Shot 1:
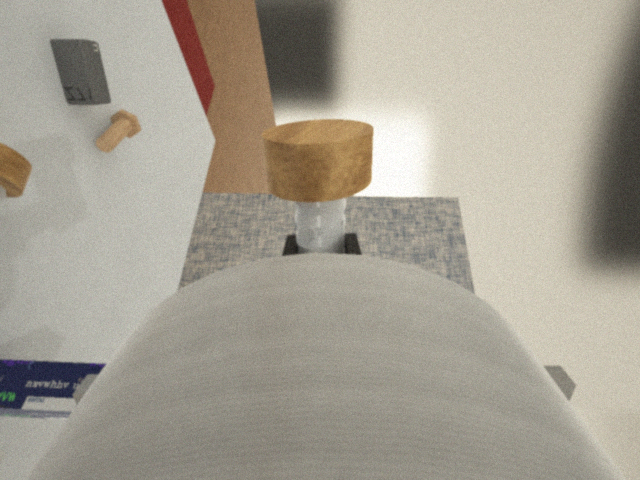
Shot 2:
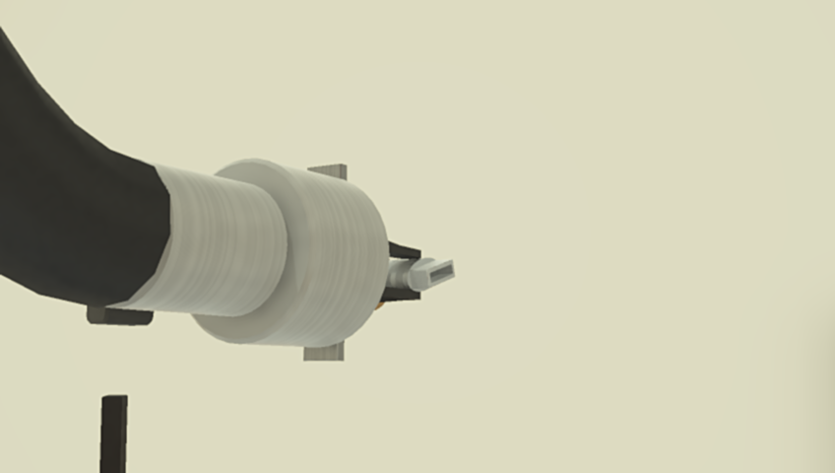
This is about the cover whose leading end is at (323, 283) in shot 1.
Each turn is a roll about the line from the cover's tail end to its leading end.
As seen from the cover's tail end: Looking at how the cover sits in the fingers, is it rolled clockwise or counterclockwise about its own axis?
Clockwise
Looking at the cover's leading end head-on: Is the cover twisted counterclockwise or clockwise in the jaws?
Counterclockwise
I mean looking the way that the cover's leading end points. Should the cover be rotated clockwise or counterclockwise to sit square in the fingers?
Counterclockwise
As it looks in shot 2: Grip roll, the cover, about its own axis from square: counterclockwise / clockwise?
Counterclockwise
